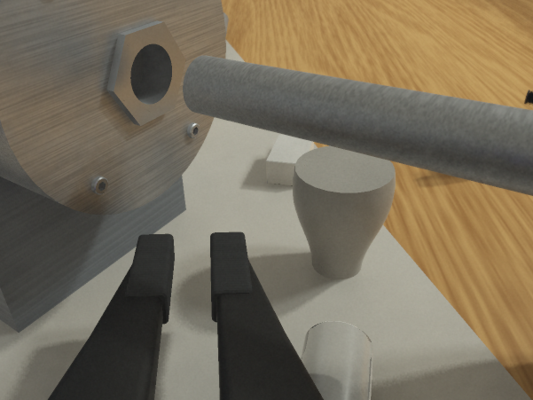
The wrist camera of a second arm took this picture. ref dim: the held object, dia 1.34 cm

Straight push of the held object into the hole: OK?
Yes. It's lined up and straight, so slide it straight in.

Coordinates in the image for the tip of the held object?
(201, 84)

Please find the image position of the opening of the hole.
(152, 74)

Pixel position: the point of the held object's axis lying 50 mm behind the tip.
(410, 128)

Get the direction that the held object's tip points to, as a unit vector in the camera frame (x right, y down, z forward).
[-0.80, -0.29, 0.52]

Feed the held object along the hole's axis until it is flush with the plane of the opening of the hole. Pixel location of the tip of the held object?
(152, 74)

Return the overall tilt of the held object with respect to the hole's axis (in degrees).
0°

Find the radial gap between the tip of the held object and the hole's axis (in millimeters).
0.1 mm
